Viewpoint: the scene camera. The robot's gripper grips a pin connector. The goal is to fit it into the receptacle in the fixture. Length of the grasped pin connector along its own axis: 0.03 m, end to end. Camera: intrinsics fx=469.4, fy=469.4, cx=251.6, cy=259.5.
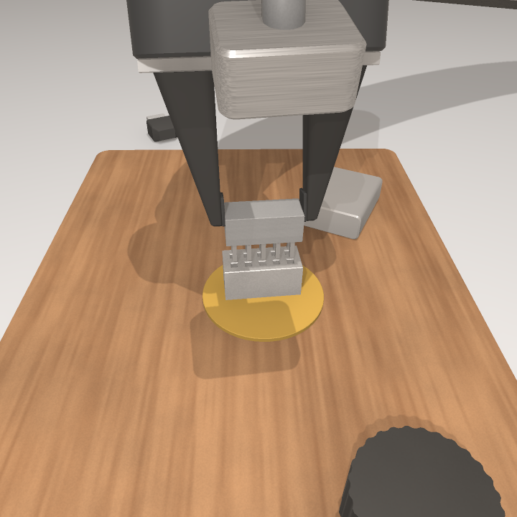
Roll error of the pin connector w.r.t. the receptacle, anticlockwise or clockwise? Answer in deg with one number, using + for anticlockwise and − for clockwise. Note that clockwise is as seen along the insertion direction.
0
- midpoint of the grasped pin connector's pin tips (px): [262, 253]
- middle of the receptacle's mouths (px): [261, 258]
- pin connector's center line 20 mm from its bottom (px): [262, 224]
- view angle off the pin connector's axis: 51°
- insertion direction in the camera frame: [0.00, 0.77, 0.64]
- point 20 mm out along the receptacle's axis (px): [262, 230]
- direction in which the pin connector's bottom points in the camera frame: [0.00, 0.77, 0.64]
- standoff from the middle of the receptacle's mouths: 0.3 cm
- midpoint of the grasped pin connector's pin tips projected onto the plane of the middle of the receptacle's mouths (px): [262, 258]
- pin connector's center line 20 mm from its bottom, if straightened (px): [262, 224]
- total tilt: 0°
